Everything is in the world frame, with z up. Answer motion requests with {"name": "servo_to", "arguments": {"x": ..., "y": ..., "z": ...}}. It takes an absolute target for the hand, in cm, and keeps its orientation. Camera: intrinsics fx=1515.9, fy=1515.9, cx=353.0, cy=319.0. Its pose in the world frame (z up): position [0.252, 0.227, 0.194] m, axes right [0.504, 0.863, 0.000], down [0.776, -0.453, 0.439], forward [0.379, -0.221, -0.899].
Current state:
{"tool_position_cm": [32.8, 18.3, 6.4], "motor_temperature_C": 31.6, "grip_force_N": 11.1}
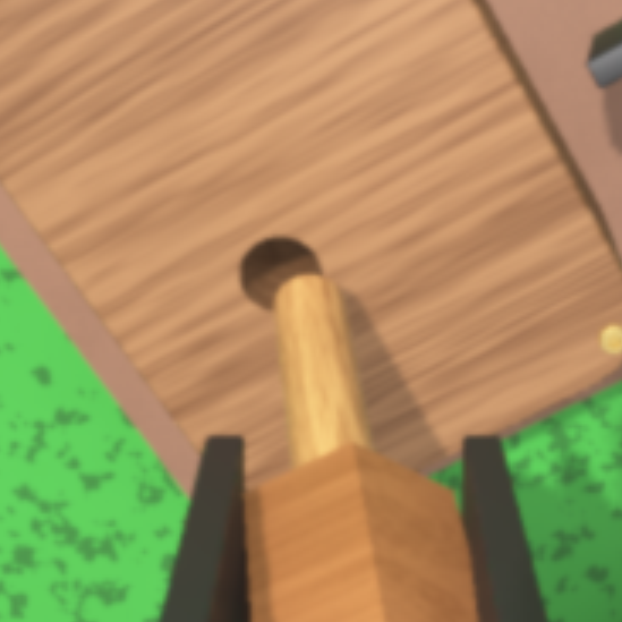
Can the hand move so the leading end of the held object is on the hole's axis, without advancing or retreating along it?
{"name": "servo_to", "arguments": {"x": 32.6, "y": 17.9, "z": 6.4}}

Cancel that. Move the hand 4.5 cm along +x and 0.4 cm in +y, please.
{"name": "servo_to", "arguments": {"x": 37.3, "y": 18.7, "z": 6.4}}
